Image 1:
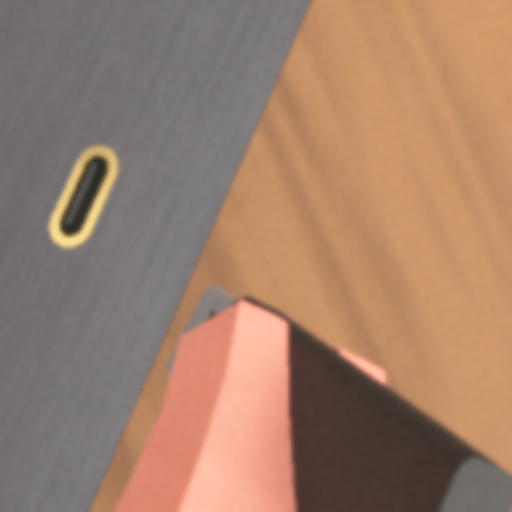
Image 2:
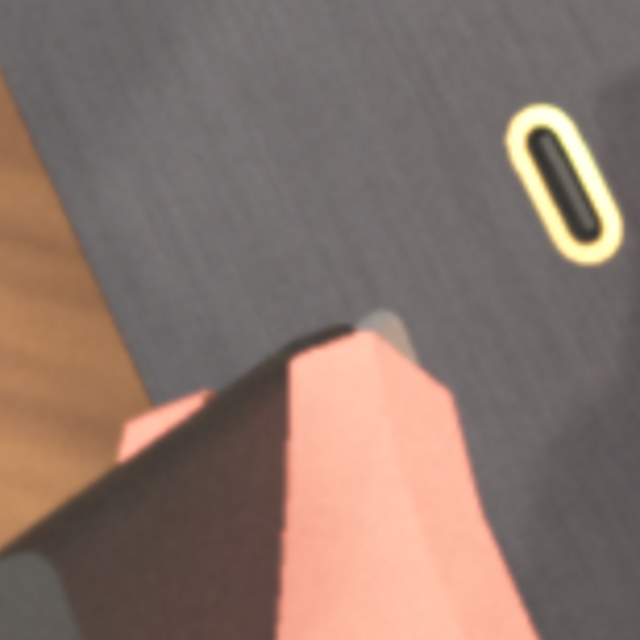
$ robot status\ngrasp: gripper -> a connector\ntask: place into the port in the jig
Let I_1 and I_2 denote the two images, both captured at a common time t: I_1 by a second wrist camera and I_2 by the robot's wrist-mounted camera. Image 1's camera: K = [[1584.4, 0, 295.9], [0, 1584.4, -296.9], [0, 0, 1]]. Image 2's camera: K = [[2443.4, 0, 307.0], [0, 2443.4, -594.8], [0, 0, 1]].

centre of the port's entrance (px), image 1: (84, 196)
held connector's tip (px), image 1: (195, 331)
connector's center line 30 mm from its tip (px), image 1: (384, 482)
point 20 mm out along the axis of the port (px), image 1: (170, 257)
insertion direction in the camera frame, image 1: [-0.51, -0.02, 0.86]
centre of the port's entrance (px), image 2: (564, 184)
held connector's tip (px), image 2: (406, 382)
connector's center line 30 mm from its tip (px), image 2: (146, 597)
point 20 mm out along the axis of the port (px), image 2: (462, 263)
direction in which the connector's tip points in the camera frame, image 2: [0.43, 0.04, 0.90]
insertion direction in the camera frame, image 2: [0.40, 0.05, 0.91]
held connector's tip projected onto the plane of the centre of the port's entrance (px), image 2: (572, 241)
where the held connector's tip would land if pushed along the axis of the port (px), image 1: (58, 224)

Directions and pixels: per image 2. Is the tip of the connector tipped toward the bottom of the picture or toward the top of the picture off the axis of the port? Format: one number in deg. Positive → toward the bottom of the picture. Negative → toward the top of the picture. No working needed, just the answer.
-1

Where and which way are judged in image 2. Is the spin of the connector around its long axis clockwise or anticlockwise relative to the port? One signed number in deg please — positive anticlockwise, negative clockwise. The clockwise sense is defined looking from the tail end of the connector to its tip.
-4

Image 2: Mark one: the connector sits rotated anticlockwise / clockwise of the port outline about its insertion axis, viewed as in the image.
clockwise

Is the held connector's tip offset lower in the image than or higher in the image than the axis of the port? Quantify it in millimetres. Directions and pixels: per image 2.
lower, 3.7 mm

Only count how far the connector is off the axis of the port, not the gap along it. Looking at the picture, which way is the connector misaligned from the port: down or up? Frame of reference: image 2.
Down

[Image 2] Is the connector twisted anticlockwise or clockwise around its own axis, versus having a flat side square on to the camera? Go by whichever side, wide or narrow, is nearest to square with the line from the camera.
clockwise

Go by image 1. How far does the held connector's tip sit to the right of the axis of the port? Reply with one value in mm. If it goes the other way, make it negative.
-2.9

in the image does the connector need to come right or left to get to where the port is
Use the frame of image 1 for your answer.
right
